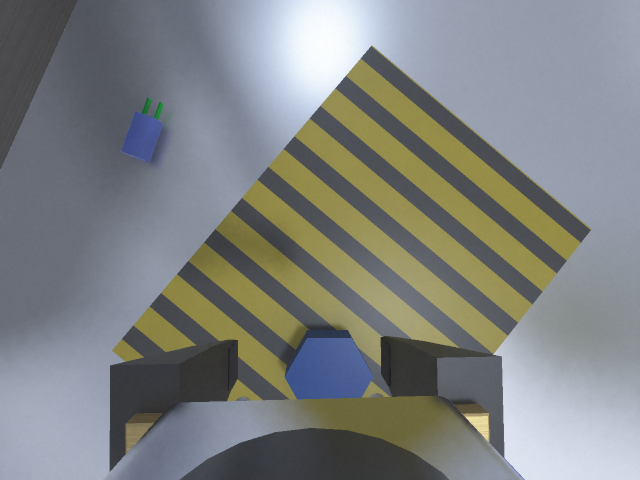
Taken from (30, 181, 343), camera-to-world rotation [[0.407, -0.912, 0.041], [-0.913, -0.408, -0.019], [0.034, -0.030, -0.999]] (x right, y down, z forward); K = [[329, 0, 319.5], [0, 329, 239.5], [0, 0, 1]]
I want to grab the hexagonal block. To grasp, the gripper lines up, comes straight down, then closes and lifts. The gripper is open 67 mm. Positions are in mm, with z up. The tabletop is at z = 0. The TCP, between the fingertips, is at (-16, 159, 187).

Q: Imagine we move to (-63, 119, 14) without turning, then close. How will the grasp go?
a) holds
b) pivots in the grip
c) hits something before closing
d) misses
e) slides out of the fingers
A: c

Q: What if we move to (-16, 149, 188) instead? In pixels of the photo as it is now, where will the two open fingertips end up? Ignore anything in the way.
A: (258, 368) and (401, 365)

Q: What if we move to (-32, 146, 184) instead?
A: (251, 398) and (392, 394)

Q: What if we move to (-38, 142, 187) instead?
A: (254, 416) and (396, 412)

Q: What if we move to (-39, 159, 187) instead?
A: (217, 404) and (361, 400)

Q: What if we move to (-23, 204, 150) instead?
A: (176, 316) and (293, 314)

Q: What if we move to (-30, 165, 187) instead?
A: (214, 381) and (358, 378)

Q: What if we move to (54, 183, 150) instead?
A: (265, 211) and (378, 210)

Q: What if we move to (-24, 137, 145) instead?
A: (281, 362) and (393, 359)
